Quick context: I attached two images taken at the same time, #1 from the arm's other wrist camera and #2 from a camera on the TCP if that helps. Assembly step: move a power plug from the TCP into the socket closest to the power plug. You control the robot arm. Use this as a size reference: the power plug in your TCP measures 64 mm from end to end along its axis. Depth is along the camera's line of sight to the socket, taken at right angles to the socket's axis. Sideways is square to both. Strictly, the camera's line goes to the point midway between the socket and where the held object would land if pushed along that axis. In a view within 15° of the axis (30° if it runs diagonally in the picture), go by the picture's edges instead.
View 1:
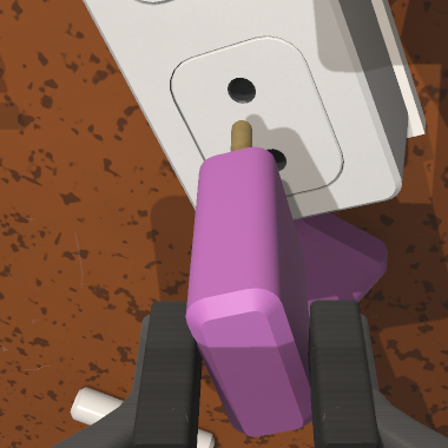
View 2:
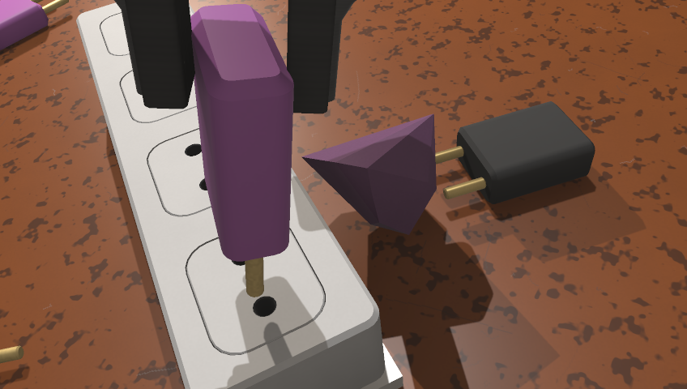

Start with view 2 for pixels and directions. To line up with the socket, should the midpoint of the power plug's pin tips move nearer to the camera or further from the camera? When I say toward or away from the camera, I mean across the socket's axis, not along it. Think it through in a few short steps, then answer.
View 2: tip at (247, 262), socket at (252, 280)
View 1: tip at (253, 165), socket at (257, 126)
Let g be the gap along the axis, d the offset away from view 2's camera, and s the offset to the right in view 2
s ≈ 0.3 mm
In view 2 it looks 4.9 mm out along the axis: 0.61 g + 0.79 d = 4.9
In view 1 it looks 8.2 mm out along the axis: 0.55 g - 0.67 d - 0.5 s = 8.2
Solving: g = 11.7 mm, d = -2.8 mm
So: further
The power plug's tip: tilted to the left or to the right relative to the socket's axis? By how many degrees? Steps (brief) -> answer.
Tip at (247, 262)
50 mm back along its center line: (239, 101)
If it were straight, that would be at (189, 110)
The difference has a component of 50.4 px to the right
At about 5.13 px/mm, that's 50.4 / 5.13 = 9.8 mm
Its tail end leans asin(9.8 / 50) = 11° that way, so its tip points to the left
So: left, 11°
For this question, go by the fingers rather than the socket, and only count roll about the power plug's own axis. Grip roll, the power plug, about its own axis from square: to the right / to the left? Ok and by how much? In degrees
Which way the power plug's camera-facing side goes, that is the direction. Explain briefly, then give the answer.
Across its tip, its midline runs from (239, 264) to (255, 260)
Square in the fingers, that would run from (239, 262) to (255, 262)
So it's rolled about 15° to the right
So: right, 15°
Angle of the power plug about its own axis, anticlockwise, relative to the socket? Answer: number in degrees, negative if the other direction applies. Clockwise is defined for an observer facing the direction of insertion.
-7
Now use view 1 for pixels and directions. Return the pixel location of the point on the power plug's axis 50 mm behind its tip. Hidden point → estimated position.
(254, 319)
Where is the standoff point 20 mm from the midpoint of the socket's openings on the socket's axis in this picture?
(240, 176)
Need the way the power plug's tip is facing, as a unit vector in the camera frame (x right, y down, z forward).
[0.00, -0.62, 0.79]
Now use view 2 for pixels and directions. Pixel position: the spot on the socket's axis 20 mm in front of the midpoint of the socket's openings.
(235, 235)
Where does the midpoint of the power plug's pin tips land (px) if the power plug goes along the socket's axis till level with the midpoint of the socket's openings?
(257, 287)
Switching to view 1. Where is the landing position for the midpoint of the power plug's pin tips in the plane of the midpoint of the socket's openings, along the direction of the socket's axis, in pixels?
(263, 136)
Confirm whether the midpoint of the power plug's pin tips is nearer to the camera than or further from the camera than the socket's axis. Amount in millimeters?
further, 2.1 mm
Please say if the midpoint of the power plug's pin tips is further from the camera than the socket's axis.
yes
